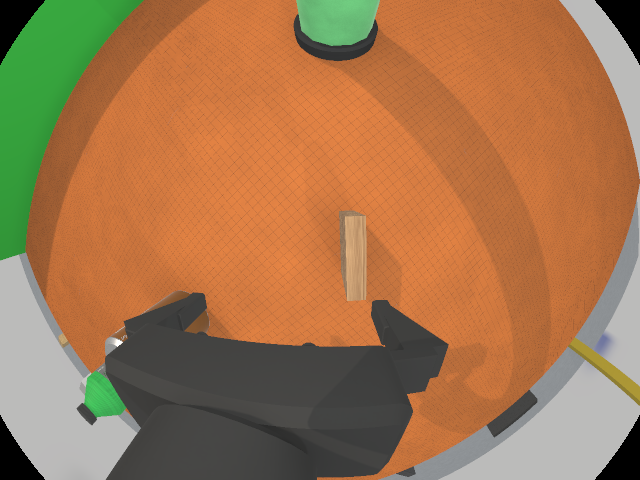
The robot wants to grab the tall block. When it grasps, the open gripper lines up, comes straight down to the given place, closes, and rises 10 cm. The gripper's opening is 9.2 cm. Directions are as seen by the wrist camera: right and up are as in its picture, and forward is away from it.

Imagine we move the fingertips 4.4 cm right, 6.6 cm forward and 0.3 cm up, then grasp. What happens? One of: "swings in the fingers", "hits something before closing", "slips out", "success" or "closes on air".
success

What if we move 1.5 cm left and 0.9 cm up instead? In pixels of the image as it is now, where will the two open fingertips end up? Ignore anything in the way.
[183, 284] and [342, 293]

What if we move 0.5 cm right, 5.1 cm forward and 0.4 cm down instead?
[242, 290] and [362, 294]

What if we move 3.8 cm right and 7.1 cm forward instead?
[287, 281] and [395, 282]

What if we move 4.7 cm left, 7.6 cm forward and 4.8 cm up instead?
[199, 225] and [296, 225]

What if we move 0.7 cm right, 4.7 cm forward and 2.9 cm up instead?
[242, 248] and [366, 249]

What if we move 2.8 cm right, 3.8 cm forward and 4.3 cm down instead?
[270, 345] and [393, 345]

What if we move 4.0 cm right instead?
[273, 305] and [438, 303]

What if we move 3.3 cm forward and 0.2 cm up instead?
[227, 287] and [360, 291]
